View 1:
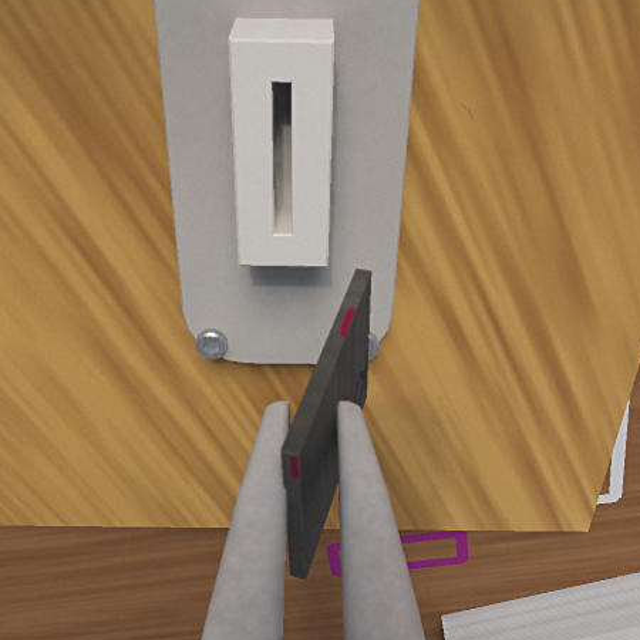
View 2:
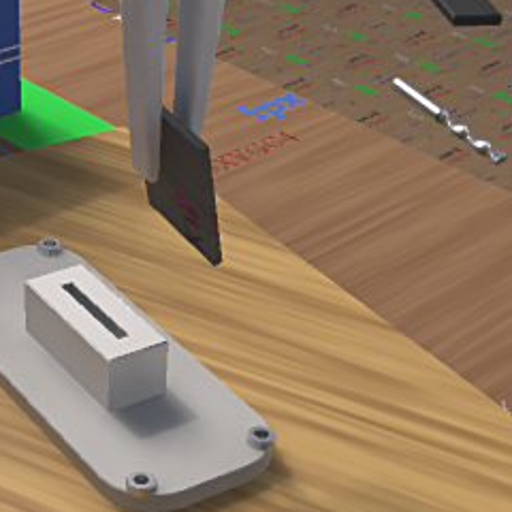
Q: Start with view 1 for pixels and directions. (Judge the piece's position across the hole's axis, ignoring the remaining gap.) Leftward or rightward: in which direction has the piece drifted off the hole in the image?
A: Rightward

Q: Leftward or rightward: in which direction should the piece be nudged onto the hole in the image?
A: Leftward

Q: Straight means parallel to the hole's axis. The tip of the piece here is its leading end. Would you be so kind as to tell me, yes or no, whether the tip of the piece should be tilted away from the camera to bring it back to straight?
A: Yes

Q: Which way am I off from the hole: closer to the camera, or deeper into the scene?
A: Deeper into the scene.

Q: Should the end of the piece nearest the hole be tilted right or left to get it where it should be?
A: left

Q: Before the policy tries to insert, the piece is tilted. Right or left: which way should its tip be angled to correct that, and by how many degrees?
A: Left, 17 degrees

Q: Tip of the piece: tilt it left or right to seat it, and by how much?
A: Left by 17°
